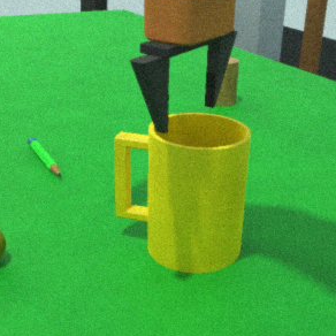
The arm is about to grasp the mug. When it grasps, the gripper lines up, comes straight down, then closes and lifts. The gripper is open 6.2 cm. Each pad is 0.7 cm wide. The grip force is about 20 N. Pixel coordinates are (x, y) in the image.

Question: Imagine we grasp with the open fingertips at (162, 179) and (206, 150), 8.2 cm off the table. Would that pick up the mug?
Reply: Yes.
